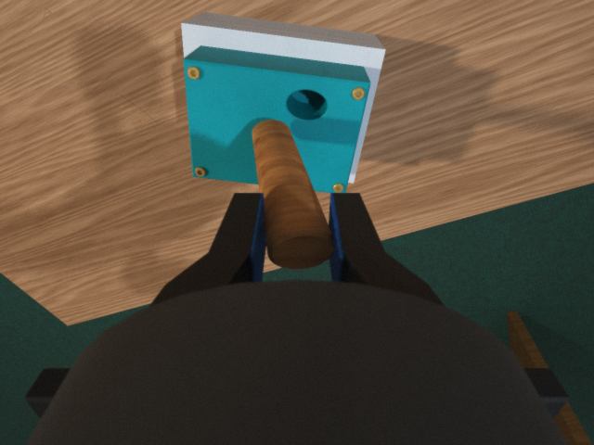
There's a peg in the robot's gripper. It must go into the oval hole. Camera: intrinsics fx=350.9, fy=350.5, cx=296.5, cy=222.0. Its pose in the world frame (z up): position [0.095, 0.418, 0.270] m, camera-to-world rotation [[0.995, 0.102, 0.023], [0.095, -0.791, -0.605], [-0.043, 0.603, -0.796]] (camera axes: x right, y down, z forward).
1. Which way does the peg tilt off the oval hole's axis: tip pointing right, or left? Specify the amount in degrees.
10° left
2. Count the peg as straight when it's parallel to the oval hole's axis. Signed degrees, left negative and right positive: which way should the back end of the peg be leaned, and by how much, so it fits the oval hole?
-10°
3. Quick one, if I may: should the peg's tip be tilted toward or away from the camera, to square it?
Toward
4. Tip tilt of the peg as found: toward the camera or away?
As found, the tip is tilted 5° away from the camera.
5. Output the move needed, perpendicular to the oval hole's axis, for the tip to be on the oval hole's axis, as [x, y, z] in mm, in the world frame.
[17.2, 11.4, 0.0]
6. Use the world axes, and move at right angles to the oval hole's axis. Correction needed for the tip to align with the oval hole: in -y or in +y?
+y
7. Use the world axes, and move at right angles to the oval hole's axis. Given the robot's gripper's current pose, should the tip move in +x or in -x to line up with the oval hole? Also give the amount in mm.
17.2 mm +x
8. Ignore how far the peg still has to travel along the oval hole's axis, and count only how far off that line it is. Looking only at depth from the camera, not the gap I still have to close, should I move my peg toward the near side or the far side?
Toward the near side.
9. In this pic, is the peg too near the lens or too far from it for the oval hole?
Too far
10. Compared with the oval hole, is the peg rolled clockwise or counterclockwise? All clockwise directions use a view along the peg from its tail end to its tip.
Counterclockwise
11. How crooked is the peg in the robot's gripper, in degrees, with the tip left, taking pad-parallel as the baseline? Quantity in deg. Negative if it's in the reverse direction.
+9
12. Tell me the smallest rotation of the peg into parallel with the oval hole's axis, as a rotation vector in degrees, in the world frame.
[5, -11, 0]
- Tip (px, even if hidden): (271, 132)
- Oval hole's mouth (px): (306, 105)
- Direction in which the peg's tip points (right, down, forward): [-0.15, -0.55, 0.82]
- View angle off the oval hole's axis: 19°
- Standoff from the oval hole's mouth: 12.9 mm
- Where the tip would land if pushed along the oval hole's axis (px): (273, 122)
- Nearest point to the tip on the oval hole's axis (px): (306, 114)
